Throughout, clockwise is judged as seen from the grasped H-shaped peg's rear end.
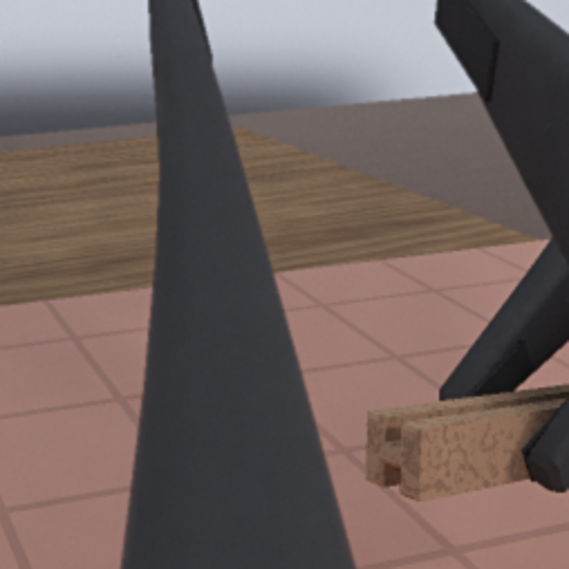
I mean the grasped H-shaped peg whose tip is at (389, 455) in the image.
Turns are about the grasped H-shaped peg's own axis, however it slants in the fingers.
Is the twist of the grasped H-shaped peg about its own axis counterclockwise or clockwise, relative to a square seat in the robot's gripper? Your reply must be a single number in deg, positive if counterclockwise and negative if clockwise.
-15

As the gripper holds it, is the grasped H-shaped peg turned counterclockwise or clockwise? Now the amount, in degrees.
clockwise, 15°
